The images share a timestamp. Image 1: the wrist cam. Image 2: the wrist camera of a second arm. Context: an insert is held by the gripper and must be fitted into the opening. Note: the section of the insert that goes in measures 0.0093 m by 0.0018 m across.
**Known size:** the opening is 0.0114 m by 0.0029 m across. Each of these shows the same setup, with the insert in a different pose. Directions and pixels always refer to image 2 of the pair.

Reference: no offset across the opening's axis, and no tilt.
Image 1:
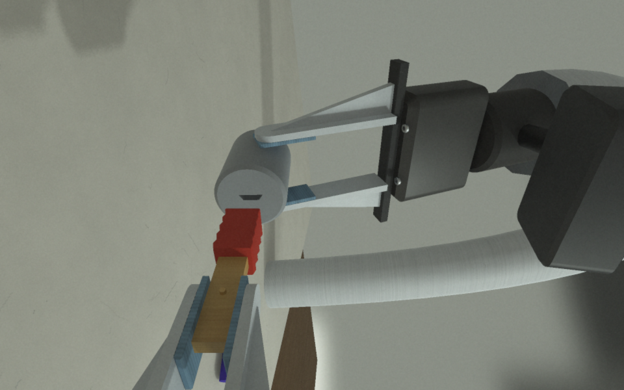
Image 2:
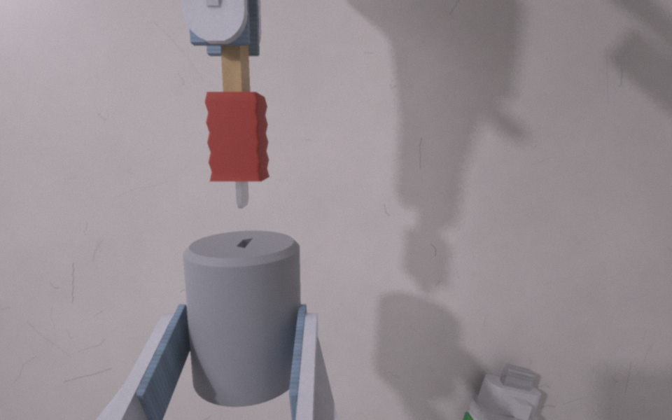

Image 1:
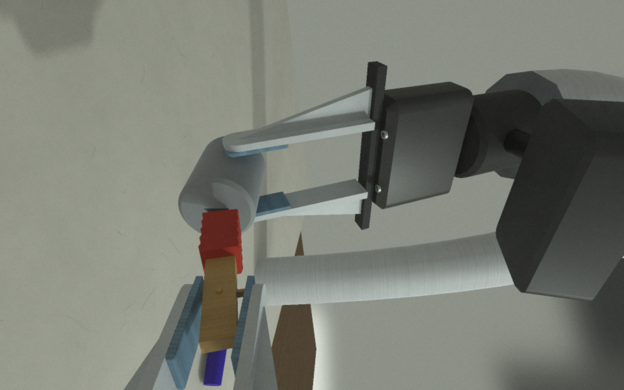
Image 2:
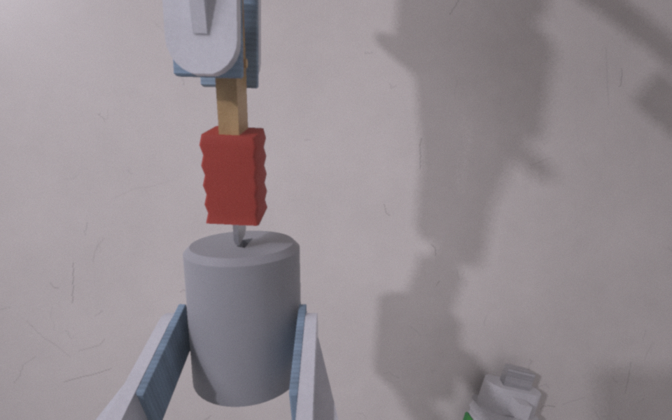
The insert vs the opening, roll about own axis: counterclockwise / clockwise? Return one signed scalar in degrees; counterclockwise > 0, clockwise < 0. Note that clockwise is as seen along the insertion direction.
0
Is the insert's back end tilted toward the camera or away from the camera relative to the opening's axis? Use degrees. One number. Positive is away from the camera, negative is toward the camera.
-12
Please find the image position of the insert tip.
(239, 240)
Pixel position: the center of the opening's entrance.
(244, 242)

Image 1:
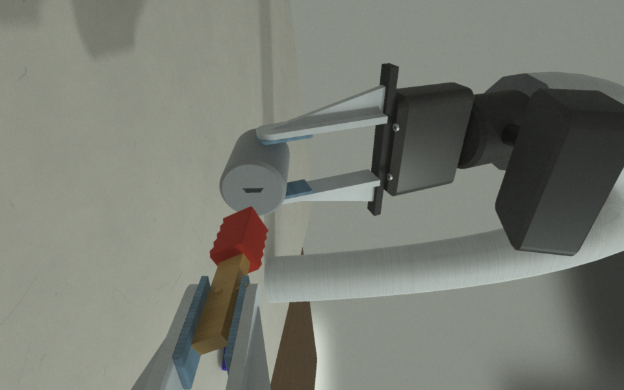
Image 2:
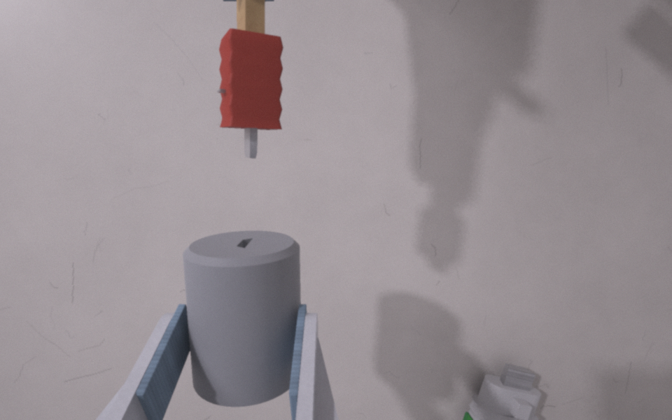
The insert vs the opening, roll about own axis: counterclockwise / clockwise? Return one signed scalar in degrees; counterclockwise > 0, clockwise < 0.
26
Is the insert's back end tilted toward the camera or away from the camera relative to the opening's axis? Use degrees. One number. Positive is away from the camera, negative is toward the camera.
0
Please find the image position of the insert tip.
(250, 157)
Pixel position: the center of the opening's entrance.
(244, 242)

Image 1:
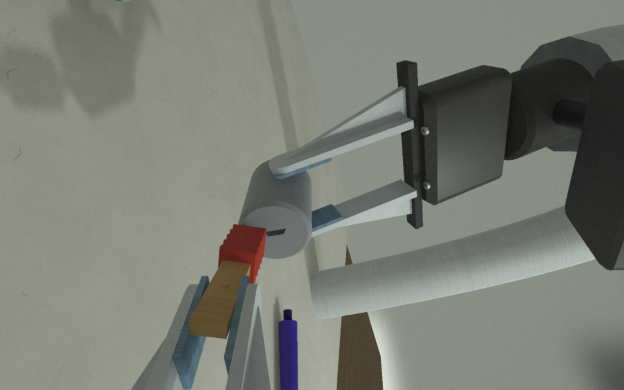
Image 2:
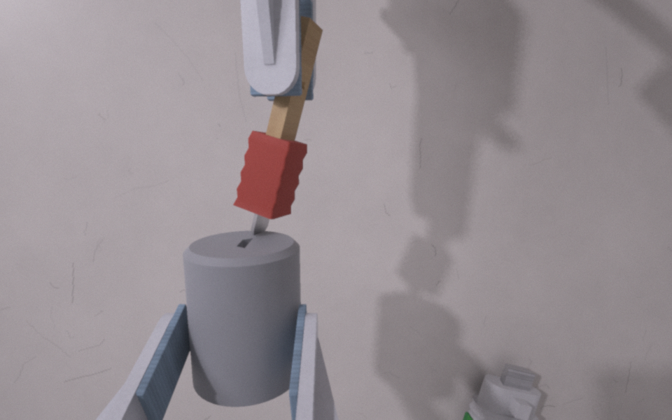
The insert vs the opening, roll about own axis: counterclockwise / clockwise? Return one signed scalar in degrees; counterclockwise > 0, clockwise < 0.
-19
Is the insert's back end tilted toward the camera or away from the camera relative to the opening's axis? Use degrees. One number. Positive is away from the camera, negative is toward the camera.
-6
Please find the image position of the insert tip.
(257, 232)
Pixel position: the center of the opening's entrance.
(244, 242)
